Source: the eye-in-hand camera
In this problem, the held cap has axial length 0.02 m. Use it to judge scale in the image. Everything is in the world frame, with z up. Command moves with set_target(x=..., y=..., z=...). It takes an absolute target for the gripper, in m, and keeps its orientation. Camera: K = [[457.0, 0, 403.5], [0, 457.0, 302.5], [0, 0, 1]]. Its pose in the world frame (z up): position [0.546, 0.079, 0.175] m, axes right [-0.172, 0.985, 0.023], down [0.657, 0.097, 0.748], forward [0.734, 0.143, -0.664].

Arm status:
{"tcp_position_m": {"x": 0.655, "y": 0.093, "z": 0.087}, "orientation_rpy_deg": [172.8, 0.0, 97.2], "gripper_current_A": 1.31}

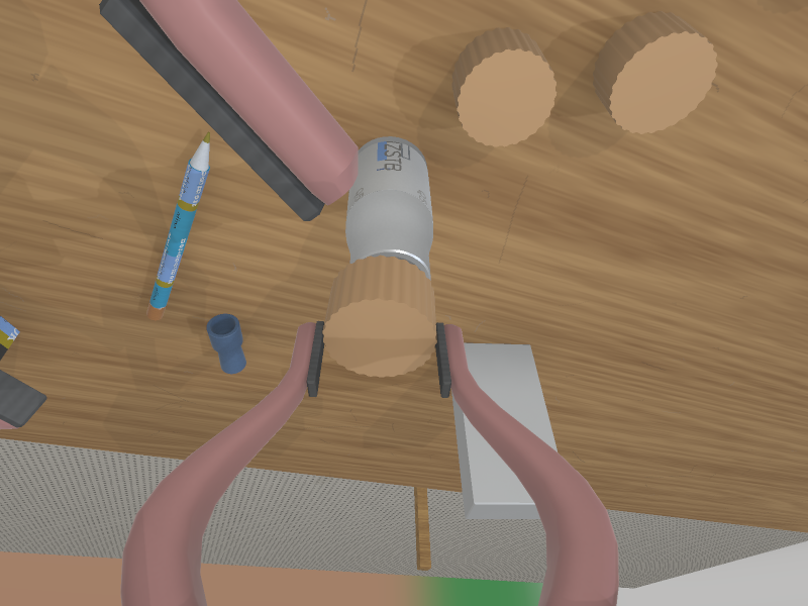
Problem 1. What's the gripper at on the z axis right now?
0.087 m

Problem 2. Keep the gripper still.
set_target(x=0.655, y=0.093, z=0.087)

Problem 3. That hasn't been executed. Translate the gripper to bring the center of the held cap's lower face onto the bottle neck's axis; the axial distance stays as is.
set_target(x=0.655, y=0.095, z=0.087)

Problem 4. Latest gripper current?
1.31 A
